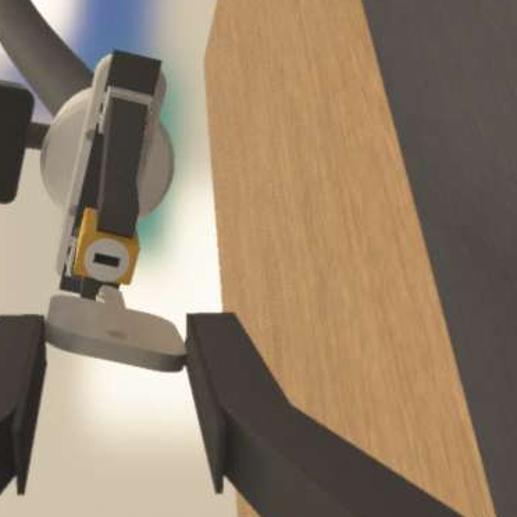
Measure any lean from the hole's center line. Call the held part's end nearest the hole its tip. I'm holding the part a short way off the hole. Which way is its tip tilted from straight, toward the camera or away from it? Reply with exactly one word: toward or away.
away
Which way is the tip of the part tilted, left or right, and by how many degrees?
Left, 2.2 degrees
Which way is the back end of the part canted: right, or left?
It's canted right.
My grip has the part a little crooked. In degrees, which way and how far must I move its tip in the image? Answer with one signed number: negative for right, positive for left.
-2.2°
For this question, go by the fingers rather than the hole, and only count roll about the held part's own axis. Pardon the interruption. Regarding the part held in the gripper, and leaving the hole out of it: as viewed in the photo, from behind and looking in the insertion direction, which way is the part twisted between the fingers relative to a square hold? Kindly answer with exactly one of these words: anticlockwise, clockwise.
clockwise
